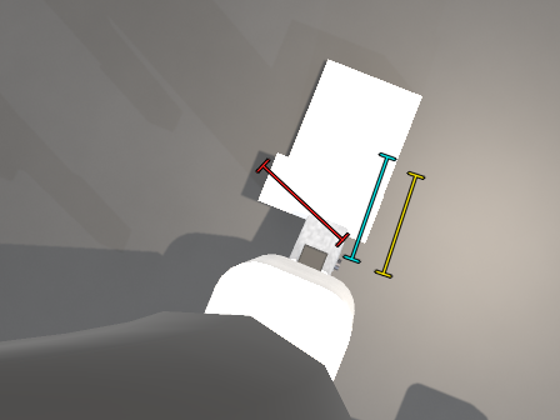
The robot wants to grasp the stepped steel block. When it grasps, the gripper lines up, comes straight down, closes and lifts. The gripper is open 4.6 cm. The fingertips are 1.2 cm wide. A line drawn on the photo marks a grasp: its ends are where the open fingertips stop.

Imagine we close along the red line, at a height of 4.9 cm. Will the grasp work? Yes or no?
No
